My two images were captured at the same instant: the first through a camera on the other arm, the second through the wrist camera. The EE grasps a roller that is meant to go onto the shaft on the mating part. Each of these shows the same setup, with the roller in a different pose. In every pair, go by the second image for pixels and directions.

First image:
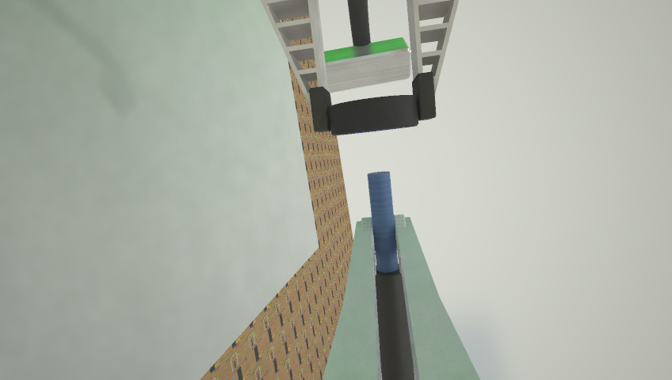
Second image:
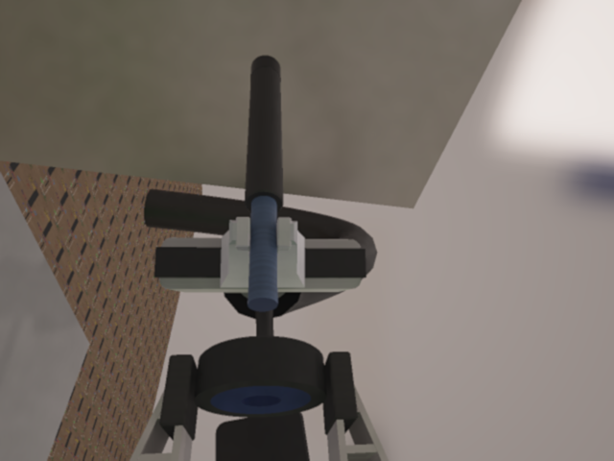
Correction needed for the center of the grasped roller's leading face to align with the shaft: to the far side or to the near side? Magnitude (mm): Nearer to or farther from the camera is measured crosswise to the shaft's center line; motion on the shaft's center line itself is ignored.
0.0 mm

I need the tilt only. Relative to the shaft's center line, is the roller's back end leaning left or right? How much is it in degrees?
0.0°

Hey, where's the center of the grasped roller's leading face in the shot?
(261, 359)

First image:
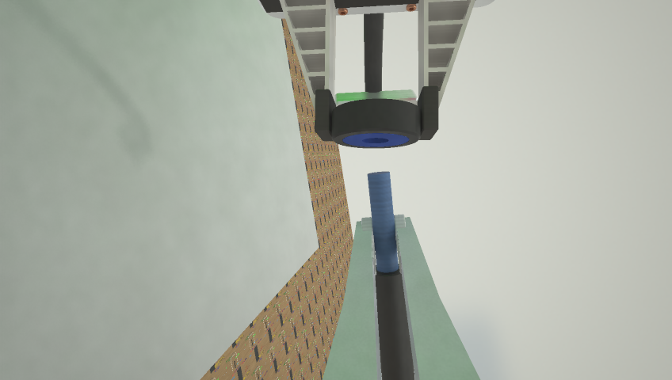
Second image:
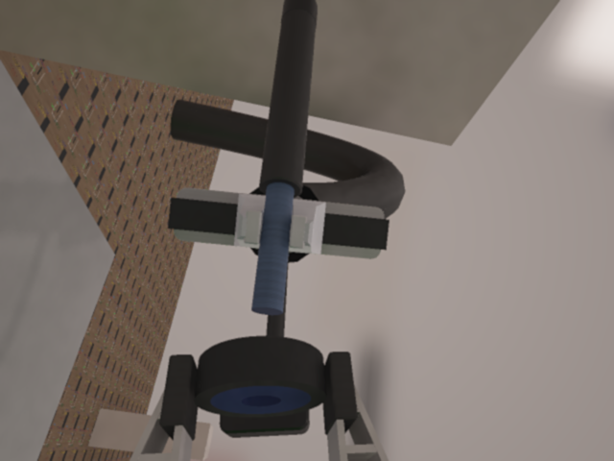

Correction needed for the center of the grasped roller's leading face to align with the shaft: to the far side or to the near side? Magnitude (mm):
Near side, 2.5 mm

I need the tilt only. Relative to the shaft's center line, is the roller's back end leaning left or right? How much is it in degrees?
Right, 5.4°

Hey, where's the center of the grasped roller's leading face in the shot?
(261, 359)

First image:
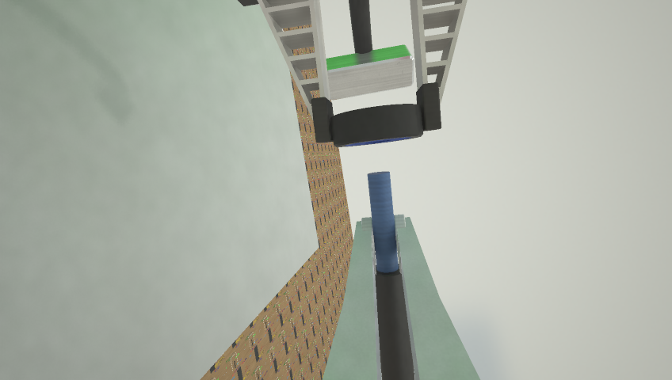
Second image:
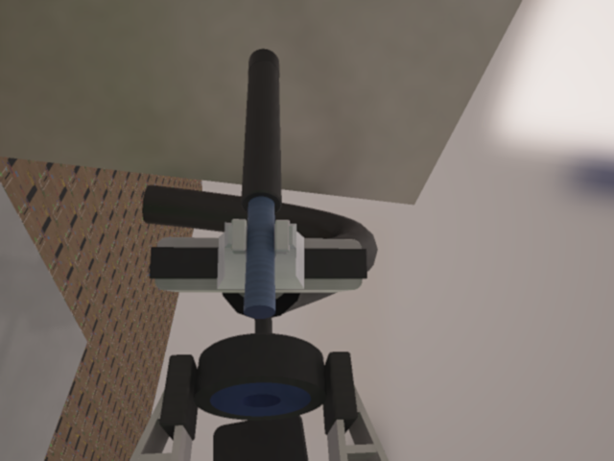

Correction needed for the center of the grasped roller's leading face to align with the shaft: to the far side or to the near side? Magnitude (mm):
Near side, 4.4 mm

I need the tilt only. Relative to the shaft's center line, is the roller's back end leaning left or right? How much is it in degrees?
Left, 0.6°

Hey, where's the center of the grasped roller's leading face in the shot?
(262, 359)

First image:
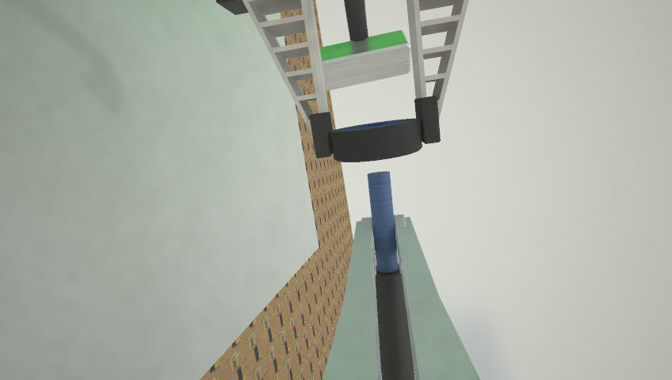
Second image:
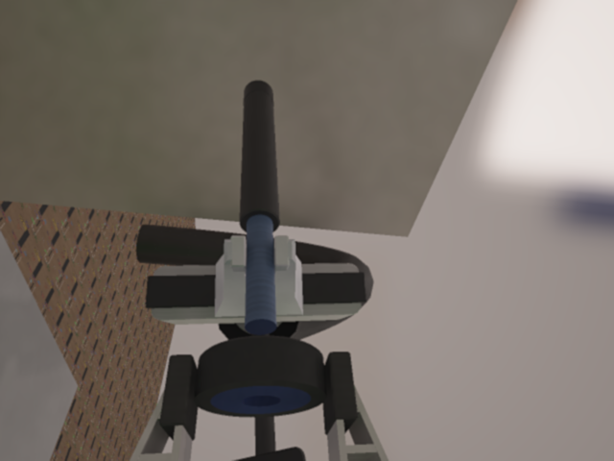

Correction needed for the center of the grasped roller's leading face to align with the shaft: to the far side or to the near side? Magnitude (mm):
Near side, 4.0 mm

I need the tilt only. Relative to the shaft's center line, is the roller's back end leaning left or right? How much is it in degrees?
Left, 1.4°

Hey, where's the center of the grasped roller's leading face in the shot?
(261, 359)

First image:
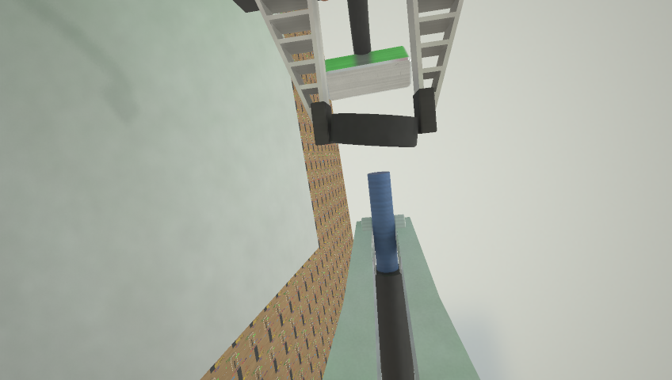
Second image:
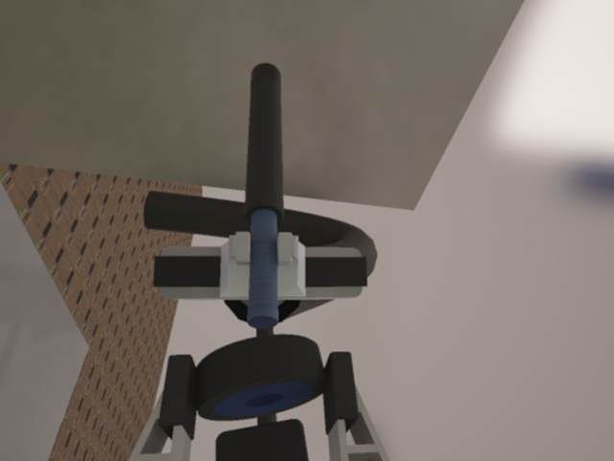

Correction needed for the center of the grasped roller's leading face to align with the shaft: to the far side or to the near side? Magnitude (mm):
Far side, 1.3 mm

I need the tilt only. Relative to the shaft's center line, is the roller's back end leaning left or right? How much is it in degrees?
Right, 9.4°

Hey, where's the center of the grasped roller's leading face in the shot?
(258, 359)

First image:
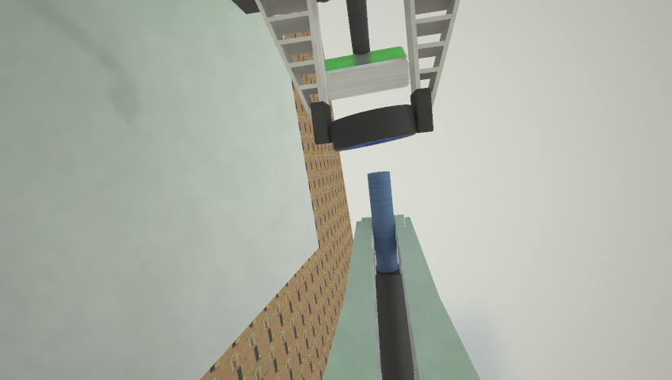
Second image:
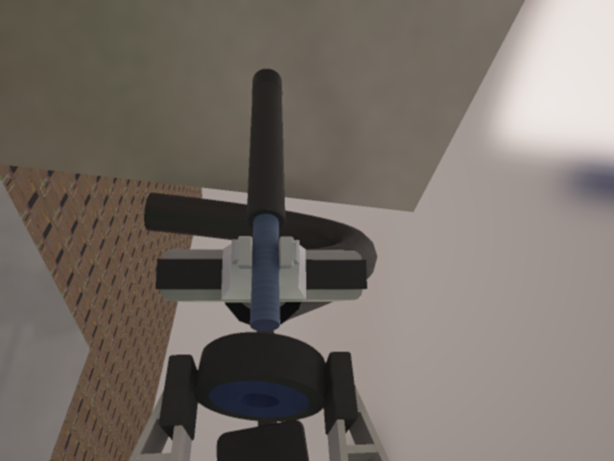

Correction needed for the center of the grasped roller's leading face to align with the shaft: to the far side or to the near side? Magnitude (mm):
Far side, 4.2 mm

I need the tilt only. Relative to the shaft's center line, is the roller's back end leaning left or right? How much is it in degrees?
Left, 5.8°

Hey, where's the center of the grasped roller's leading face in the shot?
(264, 360)
